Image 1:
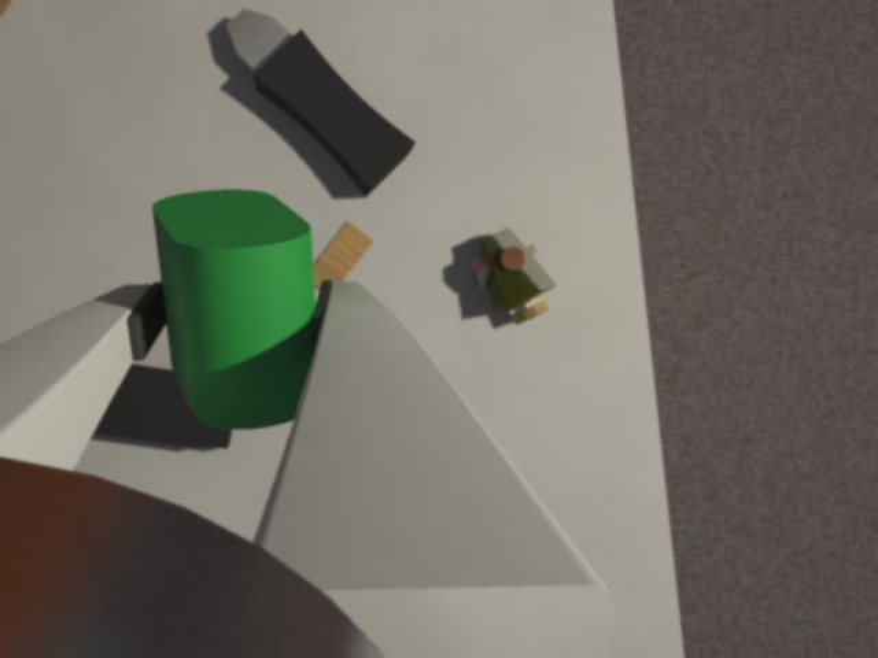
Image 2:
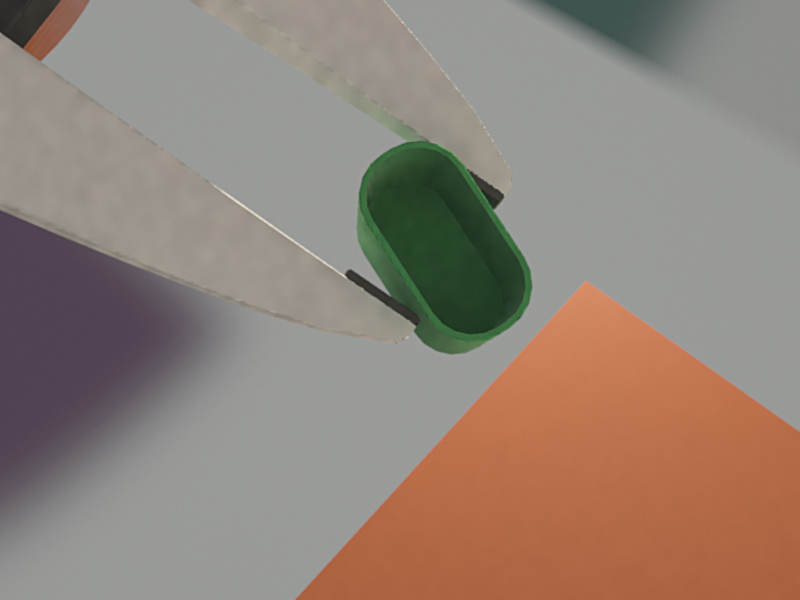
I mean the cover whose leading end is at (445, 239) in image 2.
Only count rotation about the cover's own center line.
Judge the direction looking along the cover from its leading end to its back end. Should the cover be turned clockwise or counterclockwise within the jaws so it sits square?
Counterclockwise
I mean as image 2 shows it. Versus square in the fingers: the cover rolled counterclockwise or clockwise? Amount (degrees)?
Clockwise, 23°
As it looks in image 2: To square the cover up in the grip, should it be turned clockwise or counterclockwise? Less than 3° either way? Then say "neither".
Counterclockwise
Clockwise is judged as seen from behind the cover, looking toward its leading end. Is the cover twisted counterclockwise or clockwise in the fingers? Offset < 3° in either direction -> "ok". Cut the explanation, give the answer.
Counterclockwise
